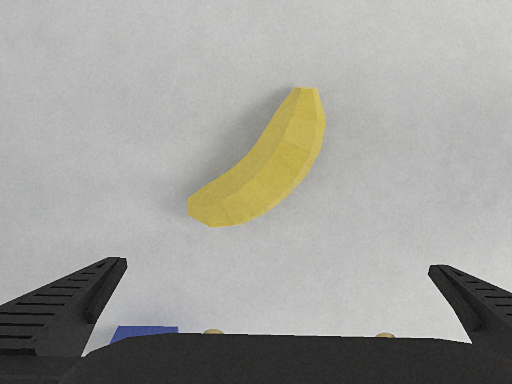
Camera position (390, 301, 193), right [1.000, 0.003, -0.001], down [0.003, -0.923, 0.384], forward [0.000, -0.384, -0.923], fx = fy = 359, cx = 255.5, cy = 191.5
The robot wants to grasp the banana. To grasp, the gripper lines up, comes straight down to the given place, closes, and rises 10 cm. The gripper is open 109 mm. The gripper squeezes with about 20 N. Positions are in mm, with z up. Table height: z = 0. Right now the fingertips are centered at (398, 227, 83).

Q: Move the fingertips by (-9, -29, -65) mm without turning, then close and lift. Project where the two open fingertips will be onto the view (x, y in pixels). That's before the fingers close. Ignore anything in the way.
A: (157, 240) and (352, 245)

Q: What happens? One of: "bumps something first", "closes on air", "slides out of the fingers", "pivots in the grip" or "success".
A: closes on air
